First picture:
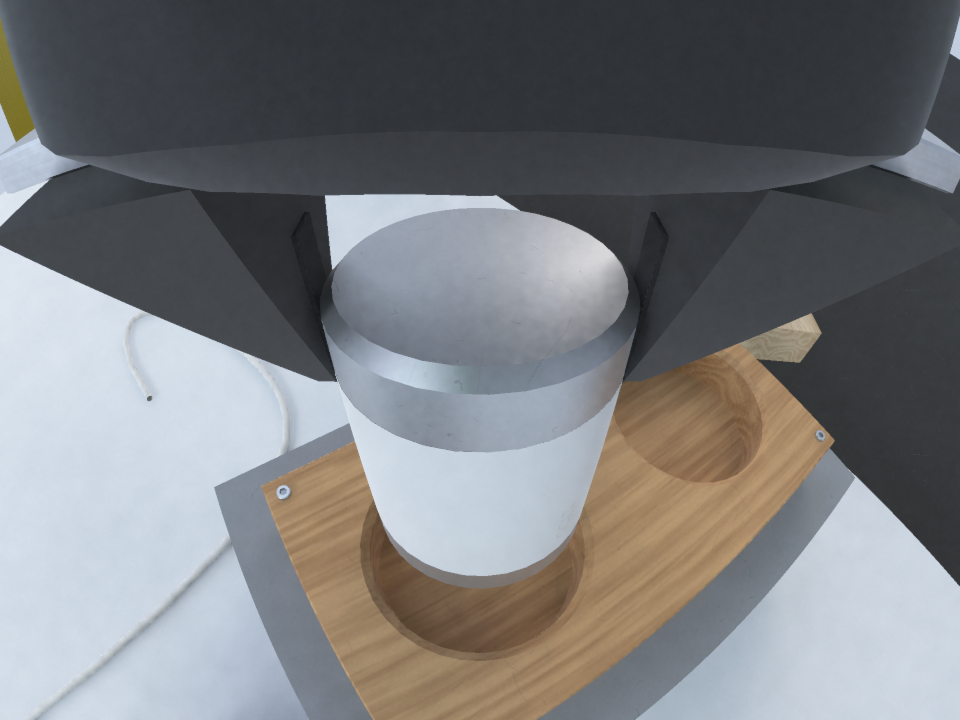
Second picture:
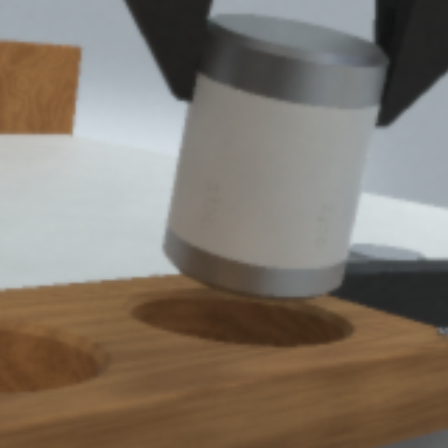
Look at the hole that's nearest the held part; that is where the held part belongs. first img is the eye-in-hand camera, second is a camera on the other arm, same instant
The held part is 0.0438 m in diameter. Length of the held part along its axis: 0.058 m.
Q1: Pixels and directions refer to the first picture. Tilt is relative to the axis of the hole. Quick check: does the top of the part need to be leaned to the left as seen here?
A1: No.
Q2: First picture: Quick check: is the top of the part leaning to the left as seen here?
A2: Yes.
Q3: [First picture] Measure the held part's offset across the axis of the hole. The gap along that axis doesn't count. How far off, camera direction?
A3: 6.4 mm too far from the camera.
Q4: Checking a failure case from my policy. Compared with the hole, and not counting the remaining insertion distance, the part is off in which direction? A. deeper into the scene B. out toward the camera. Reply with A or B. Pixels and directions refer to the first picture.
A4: A
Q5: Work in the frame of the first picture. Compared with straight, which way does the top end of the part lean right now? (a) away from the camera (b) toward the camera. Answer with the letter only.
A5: a
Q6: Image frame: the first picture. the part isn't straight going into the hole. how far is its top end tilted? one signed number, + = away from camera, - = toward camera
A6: +9°
